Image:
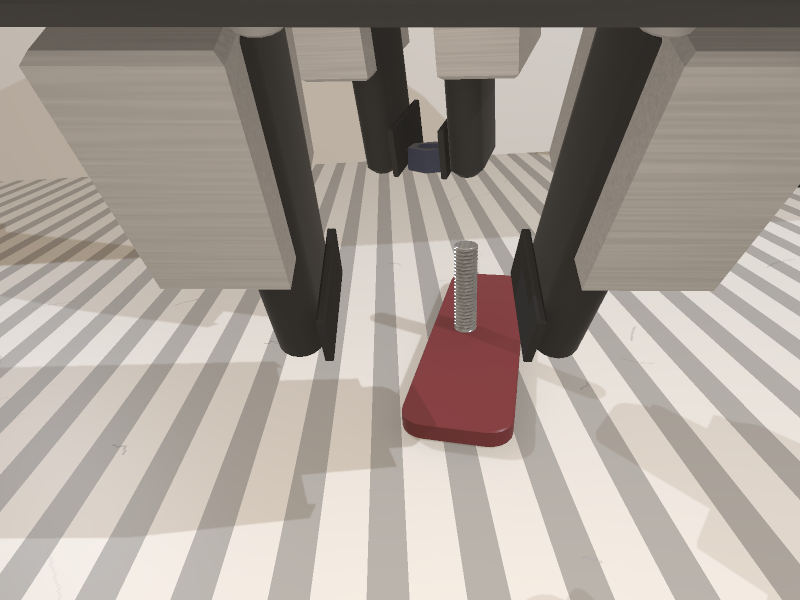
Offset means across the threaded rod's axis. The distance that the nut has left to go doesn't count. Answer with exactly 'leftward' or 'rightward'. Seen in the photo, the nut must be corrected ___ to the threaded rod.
rightward

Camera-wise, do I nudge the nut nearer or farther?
nearer

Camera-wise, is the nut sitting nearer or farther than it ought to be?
farther

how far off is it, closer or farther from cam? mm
farther, 3.8 mm
